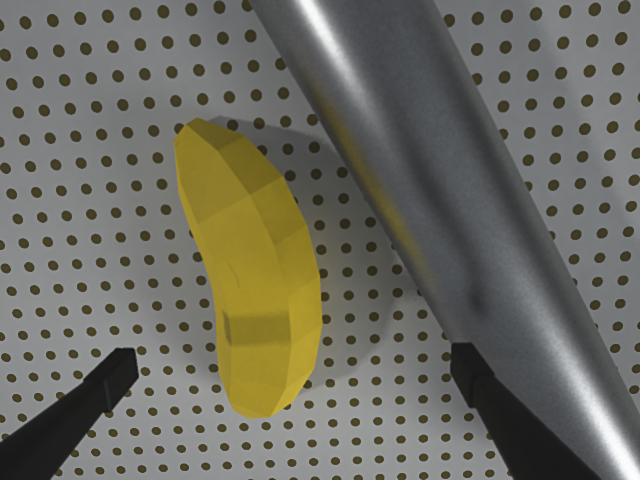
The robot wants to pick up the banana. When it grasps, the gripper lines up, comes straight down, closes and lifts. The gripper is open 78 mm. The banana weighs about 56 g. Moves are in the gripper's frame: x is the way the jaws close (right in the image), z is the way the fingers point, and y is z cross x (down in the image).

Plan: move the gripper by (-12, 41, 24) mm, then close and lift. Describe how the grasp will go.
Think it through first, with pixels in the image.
Open fingertips: (152, 435) and (386, 432)
Their height above the table: 19 mm
Way in: clear.
Between the pads: nothing. They close 4 mm to the side of it.
Answer: The fingers miss it, and close on air.

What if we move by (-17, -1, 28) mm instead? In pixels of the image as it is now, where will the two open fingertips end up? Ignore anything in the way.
(126, 313) and (369, 309)

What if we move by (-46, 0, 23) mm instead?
(26, 326) and (276, 321)
